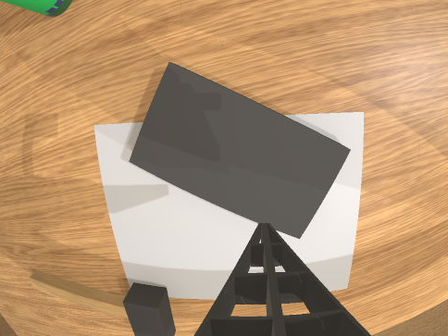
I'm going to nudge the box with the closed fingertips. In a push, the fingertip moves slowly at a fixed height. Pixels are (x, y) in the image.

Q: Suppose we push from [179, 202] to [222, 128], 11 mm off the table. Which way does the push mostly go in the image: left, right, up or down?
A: up

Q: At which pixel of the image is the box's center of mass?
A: [238, 154]

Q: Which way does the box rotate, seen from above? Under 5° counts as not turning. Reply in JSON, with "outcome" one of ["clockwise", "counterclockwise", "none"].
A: {"outcome": "clockwise"}
